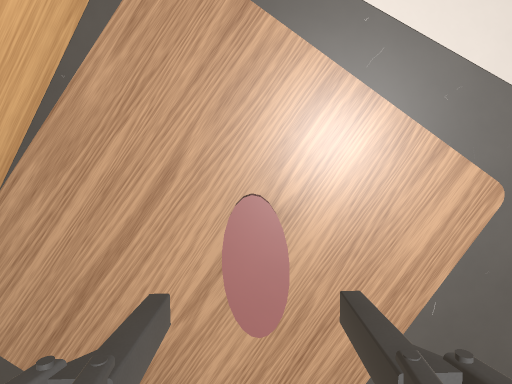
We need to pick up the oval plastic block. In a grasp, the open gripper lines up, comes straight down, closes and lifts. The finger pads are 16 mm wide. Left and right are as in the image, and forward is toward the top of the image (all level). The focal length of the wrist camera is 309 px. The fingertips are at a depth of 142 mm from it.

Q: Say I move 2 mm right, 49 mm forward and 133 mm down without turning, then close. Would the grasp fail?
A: Yes.

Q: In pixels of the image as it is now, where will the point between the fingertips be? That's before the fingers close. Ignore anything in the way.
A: (256, 186)

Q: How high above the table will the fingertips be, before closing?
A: 10 mm

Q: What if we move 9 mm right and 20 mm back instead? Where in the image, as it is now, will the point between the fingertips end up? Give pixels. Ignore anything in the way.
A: (275, 350)

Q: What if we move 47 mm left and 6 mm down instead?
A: (156, 302)

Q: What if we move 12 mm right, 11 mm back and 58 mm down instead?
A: (272, 285)

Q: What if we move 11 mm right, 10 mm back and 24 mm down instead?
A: (275, 305)

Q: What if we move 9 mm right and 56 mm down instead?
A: (269, 269)

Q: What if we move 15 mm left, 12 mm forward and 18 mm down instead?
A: (226, 270)

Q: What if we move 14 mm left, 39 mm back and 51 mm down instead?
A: (231, 332)

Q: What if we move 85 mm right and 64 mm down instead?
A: (382, 265)
